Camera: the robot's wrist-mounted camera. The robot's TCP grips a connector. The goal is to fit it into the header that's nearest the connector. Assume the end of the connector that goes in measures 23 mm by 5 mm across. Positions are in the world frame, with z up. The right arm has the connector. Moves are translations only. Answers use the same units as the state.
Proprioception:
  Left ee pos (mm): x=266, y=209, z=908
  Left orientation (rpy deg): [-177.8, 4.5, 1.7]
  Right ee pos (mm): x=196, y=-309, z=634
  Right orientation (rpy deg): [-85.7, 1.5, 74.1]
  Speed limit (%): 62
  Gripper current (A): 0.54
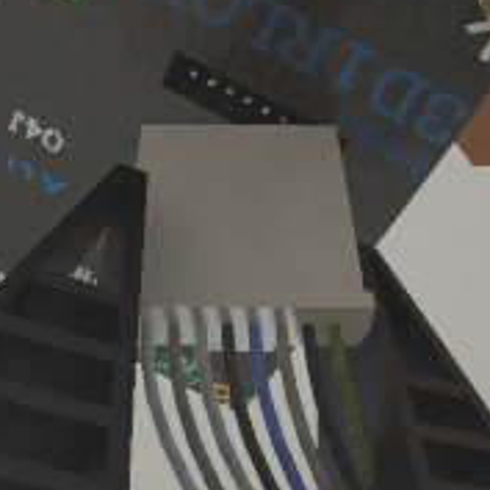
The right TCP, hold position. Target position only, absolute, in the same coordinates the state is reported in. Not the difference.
x=196, y=-309, z=634
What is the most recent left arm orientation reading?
[-177.8, 4.5, 1.7]
